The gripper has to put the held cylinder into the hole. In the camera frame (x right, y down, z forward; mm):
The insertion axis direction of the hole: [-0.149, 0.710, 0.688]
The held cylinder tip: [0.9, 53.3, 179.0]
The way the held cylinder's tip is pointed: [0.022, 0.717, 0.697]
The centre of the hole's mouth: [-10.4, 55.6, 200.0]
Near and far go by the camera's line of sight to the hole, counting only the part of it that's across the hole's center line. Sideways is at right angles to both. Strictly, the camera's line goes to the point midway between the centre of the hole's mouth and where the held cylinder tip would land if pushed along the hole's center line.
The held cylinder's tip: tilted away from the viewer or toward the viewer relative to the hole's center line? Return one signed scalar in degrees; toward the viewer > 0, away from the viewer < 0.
-2.2
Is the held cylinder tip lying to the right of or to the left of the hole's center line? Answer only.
right
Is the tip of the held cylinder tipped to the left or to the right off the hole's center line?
right
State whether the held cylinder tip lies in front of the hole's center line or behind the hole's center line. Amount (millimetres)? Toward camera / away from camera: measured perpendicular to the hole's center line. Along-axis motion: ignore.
11 mm in front
